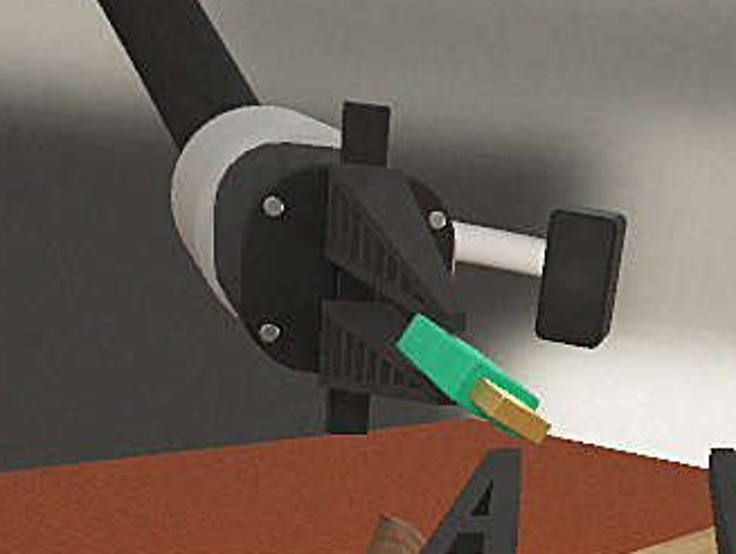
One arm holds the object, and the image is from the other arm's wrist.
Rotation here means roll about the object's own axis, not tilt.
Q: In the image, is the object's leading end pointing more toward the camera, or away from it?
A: Toward
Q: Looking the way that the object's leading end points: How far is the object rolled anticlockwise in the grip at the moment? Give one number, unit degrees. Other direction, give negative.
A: 29
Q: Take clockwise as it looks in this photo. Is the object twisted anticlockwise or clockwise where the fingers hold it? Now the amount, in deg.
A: Clockwise, 29°
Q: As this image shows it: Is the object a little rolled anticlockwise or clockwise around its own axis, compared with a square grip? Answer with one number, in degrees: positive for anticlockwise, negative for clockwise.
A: -29
